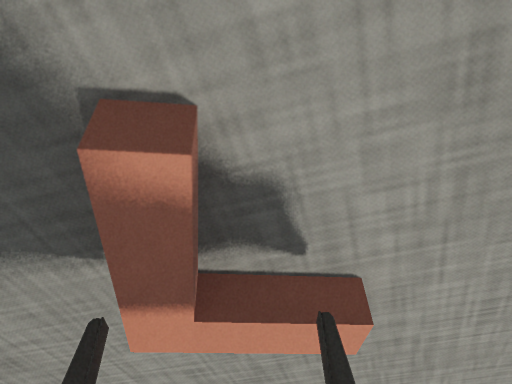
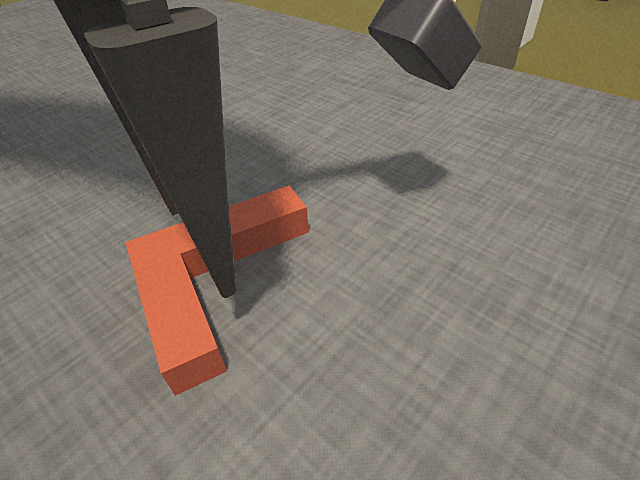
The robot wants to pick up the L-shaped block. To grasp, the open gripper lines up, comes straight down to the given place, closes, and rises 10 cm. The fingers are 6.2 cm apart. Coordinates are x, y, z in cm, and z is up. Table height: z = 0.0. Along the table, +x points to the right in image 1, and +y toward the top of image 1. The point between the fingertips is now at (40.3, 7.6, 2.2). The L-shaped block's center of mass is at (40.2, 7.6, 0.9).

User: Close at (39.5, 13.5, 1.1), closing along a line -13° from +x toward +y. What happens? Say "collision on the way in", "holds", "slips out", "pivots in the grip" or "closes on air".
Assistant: holds
